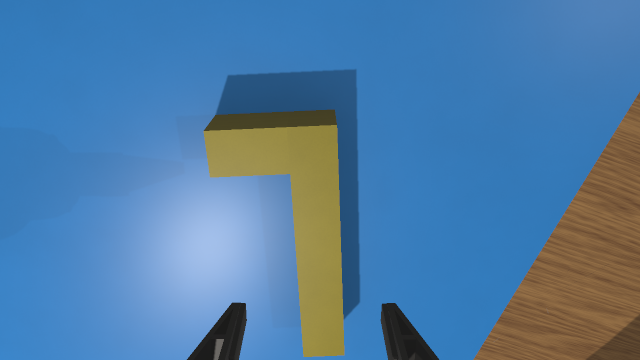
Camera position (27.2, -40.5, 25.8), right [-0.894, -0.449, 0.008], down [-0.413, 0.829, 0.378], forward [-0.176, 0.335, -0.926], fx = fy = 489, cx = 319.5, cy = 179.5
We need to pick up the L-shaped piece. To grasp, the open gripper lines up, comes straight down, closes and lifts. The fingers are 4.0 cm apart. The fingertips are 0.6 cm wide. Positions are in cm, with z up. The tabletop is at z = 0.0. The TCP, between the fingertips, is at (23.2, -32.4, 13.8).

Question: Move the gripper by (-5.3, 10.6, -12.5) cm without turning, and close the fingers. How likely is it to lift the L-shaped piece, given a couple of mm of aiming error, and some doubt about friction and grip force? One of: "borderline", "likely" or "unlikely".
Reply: unlikely

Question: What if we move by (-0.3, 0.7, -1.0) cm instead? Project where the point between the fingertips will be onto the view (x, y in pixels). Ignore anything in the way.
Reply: (313, 312)

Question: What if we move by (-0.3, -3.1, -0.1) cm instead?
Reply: (373, 230)
